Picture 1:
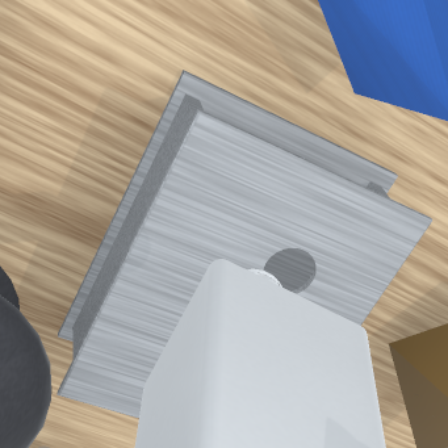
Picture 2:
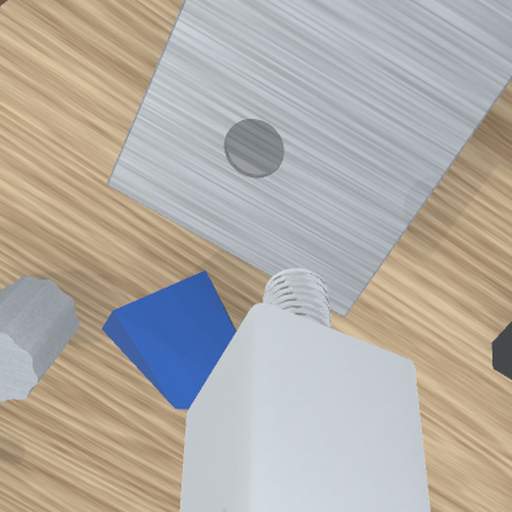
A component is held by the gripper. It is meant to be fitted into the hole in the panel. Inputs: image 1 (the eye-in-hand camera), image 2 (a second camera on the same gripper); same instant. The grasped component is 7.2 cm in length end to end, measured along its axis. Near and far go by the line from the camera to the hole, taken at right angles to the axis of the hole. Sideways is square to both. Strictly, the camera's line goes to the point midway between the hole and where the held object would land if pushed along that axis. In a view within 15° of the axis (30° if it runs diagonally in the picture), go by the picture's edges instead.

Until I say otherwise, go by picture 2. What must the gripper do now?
Swing the component's back end 13° left and 3° to the near side, pivoting on its leading end. Shift the component 15.9 mm left and 6.0 mm to the near side. Then push it straight in.
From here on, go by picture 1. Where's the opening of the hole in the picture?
[289, 272]
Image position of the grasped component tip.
[253, 297]
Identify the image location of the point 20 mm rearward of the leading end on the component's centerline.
[253, 359]
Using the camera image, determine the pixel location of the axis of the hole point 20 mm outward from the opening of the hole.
[314, 330]
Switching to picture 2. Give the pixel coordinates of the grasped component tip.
[296, 292]
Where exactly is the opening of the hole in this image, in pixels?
[254, 149]
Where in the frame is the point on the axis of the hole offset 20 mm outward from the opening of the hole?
[225, 195]
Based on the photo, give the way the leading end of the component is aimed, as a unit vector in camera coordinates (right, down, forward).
[-0.01, -0.65, 0.76]
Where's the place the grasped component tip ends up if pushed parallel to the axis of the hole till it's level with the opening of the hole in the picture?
[322, 218]
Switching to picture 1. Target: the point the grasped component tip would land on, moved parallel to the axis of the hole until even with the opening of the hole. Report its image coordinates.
[226, 220]
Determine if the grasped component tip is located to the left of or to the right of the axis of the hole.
left
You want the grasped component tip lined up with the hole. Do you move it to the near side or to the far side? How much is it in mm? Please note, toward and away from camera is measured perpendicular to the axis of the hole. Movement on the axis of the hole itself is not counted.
far side, 15.3 mm
